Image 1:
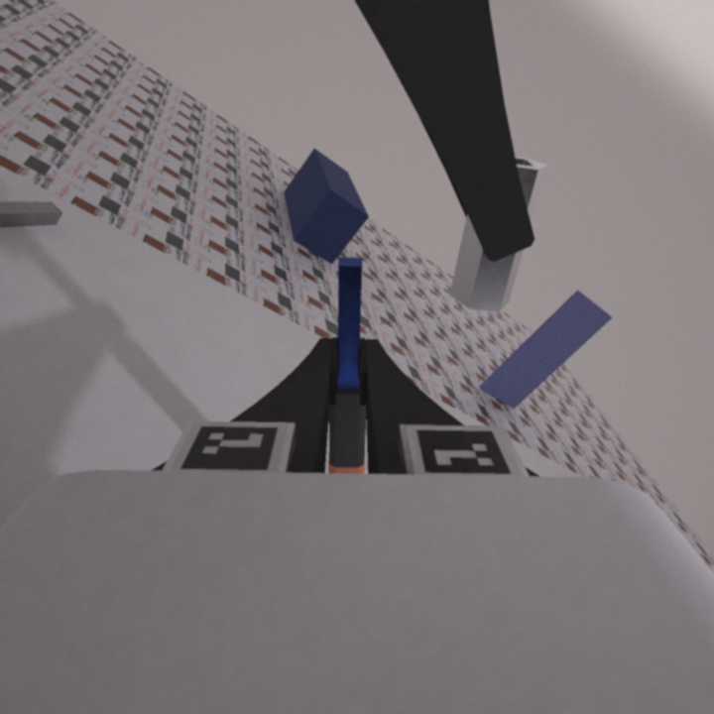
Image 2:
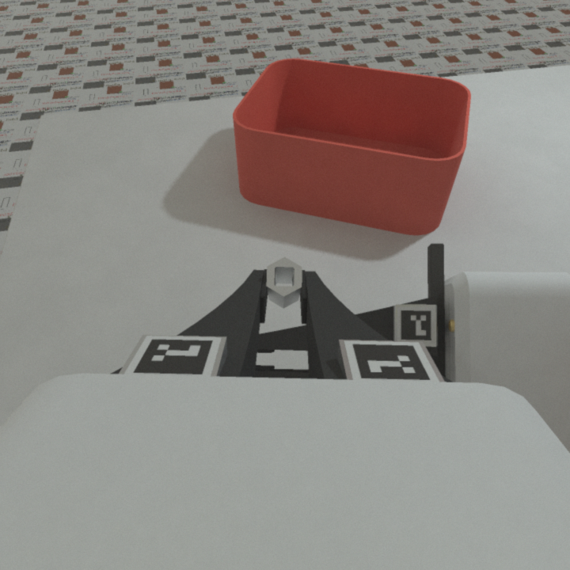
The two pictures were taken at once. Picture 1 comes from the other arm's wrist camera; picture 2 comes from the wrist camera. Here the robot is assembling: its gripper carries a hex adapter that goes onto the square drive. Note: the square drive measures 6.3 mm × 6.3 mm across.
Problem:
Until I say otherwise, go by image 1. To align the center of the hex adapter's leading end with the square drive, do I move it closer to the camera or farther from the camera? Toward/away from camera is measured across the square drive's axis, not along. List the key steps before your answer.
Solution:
Leading end at (478, 299), square drive at (350, 261)
Gap along the axis ≈ 0.8 mm
Pushed straight on, it lands at (478, 303)
Its miss has a component of 33.0 px closer to the camera
Scale that way ≈ 1.55 px/mm
Offset = 33.0 / 1.55 = 21.3 mm
=> Farther
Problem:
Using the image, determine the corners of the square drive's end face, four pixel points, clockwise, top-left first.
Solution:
(338, 257), (362, 257), (362, 266), (338, 265)
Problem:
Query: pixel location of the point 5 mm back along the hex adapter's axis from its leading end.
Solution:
(483, 279)
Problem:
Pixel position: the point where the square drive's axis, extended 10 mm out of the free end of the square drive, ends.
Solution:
(351, 225)
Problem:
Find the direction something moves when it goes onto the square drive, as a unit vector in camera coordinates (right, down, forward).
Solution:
[-0.02, 0.86, 0.50]
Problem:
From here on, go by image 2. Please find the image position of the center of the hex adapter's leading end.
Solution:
(283, 291)
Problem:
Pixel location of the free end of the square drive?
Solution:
(221, 363)
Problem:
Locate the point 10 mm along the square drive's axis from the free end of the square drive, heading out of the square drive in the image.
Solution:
(218, 366)
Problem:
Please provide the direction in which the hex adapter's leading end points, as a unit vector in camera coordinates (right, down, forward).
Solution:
[-0.01, 0.18, 0.98]
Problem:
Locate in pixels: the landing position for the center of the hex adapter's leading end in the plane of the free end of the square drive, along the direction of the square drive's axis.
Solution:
(283, 291)
